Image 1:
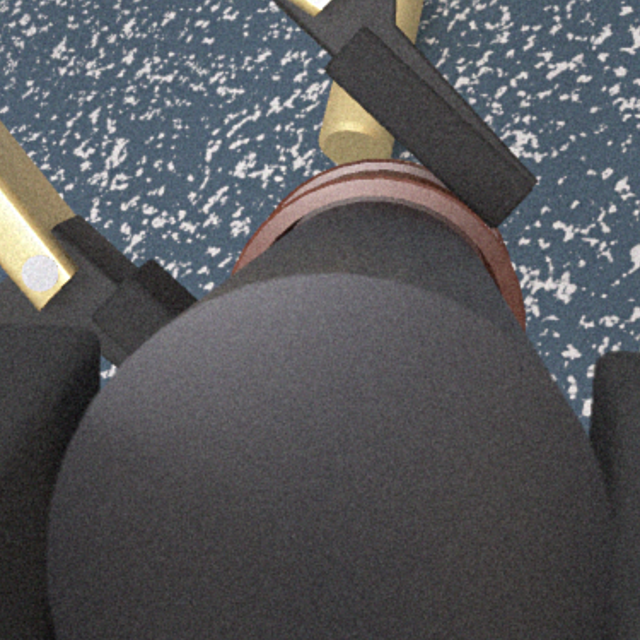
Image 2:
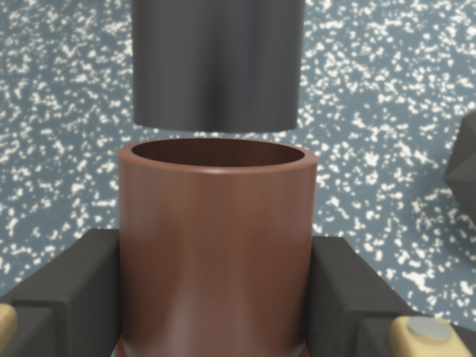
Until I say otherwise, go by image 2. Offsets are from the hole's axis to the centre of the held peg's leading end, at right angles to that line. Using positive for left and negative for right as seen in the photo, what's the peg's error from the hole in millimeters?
+1 mm

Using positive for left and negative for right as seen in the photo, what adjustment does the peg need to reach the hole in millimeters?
-1 mm
